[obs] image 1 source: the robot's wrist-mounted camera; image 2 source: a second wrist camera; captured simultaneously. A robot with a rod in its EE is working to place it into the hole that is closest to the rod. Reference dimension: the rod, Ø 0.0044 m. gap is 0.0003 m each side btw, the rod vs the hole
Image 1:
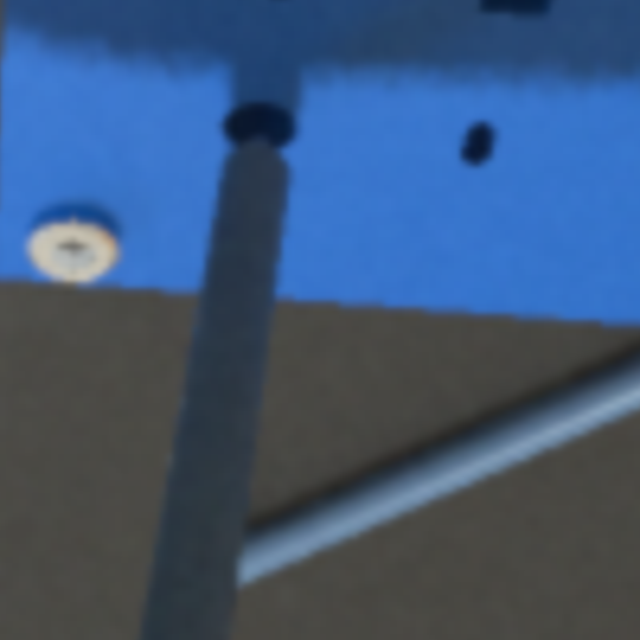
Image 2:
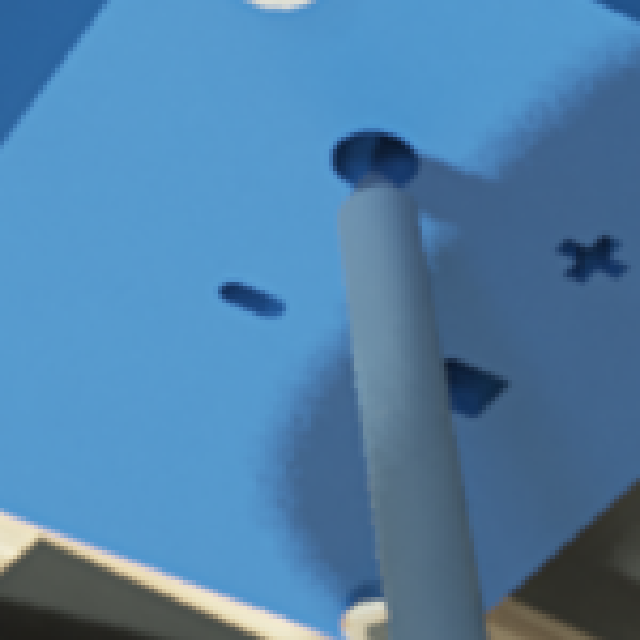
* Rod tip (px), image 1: (260, 142)
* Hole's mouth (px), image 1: (259, 128)
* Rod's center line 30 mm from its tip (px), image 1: (202, 526)
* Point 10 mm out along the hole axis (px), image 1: (262, 254)
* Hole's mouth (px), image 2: (374, 161)
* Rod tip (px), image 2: (372, 179)
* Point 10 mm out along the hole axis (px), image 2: (357, 308)
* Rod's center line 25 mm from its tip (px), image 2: (429, 575)
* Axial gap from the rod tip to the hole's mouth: 1 mm
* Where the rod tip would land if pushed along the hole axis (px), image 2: (374, 161)
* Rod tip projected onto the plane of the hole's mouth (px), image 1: (260, 128)
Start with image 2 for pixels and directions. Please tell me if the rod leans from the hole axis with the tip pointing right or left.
Left
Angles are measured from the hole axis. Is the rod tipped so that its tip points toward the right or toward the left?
Its tip points toward the left.
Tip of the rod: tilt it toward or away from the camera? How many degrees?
Toward, 3°
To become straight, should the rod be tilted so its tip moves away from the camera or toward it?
It should be tilted so its tip moves toward the camera.
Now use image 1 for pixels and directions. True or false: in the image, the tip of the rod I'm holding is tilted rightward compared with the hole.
True
